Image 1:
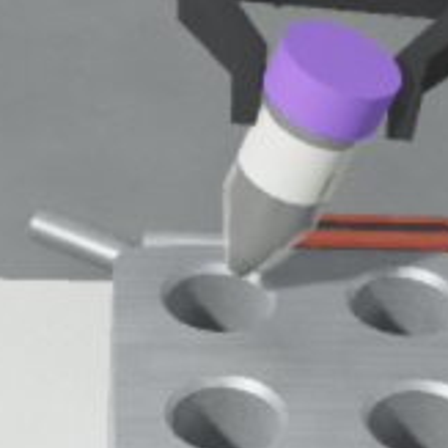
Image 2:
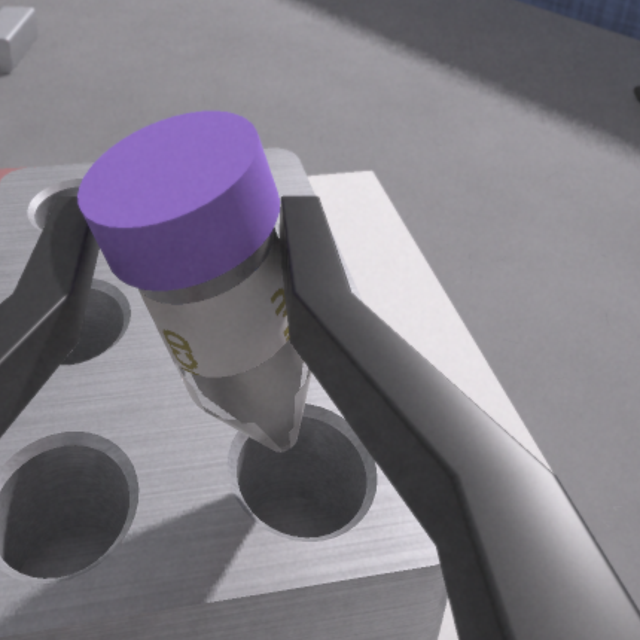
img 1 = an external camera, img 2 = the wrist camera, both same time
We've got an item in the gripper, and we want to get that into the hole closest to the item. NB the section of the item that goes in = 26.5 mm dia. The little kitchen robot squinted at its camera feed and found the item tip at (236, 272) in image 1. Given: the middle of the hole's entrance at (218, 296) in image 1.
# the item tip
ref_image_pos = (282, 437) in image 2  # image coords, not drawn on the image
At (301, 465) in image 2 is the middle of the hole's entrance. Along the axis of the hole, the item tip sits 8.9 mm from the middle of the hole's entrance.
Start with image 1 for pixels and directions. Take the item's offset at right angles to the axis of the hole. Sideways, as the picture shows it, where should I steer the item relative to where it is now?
Further left

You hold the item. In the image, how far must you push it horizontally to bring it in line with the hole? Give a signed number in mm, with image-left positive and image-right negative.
+4.4 mm

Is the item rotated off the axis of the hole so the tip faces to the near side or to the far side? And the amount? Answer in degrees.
1° to the far side

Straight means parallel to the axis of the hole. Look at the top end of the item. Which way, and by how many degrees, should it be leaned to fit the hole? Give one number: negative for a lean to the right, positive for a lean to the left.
+18°

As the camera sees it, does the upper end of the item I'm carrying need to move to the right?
No
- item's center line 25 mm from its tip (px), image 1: (271, 201)
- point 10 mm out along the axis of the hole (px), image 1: (220, 266)
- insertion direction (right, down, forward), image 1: [-0.02, 0.75, 0.67]
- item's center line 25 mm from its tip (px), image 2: (247, 355)
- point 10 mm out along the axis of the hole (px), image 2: (303, 434)
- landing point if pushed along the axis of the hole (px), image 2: (280, 465)
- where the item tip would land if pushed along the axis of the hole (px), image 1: (234, 299)
